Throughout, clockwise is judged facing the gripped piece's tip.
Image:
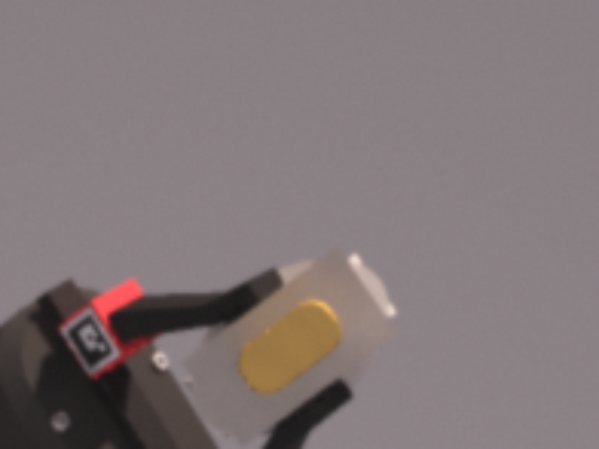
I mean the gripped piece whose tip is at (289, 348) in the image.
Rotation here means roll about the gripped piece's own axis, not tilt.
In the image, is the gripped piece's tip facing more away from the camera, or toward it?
toward
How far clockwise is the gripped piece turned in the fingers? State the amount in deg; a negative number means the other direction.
-4
